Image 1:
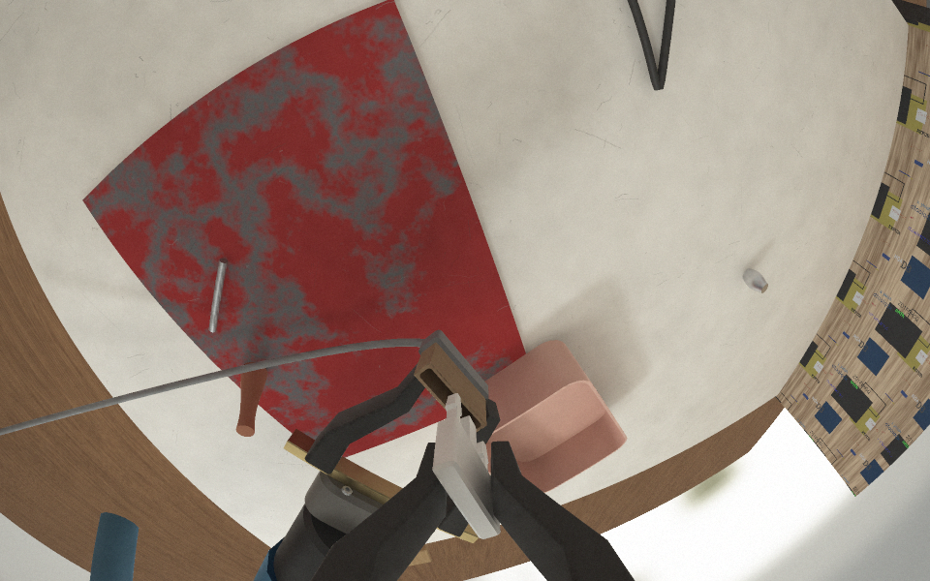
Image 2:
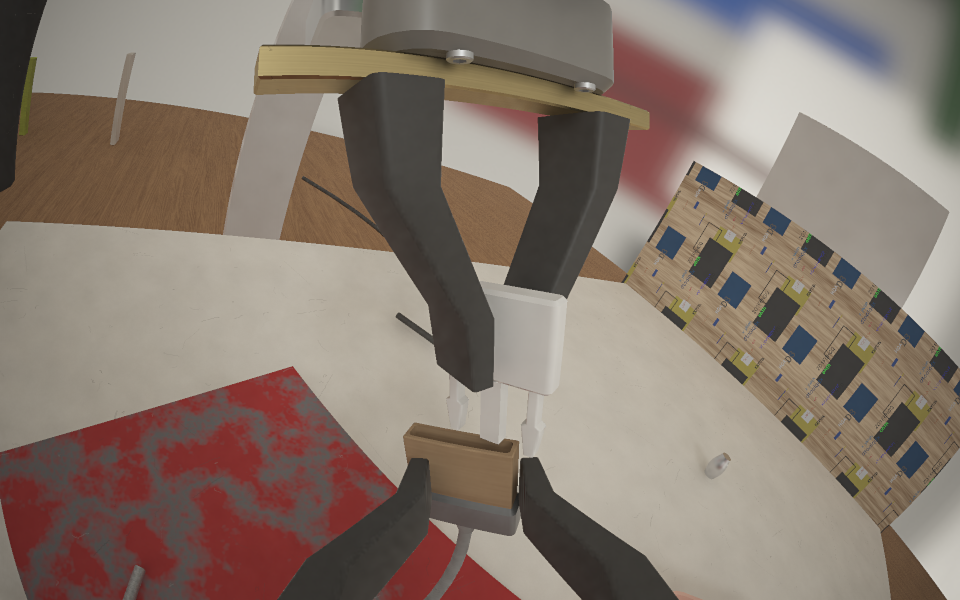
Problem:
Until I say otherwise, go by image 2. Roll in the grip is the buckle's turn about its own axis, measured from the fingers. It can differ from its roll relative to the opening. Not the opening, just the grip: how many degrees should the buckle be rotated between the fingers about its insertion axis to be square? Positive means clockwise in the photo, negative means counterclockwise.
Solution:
23°

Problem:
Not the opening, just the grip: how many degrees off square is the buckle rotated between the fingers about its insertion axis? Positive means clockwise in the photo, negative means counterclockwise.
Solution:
-23°

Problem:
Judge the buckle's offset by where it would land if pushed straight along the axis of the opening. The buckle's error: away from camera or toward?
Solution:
Toward the camera.

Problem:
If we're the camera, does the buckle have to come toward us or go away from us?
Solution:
away from us

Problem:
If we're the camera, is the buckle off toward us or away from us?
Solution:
toward us

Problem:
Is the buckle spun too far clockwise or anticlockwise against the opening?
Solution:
clockwise

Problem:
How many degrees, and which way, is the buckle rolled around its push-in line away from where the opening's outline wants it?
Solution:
14° clockwise.

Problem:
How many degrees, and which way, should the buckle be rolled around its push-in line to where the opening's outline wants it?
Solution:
14° counterclockwise.

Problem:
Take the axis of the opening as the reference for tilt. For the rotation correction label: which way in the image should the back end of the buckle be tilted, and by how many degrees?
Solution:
Left, 2°

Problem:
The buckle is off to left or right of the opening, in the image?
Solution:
Right

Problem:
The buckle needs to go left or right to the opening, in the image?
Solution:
Left
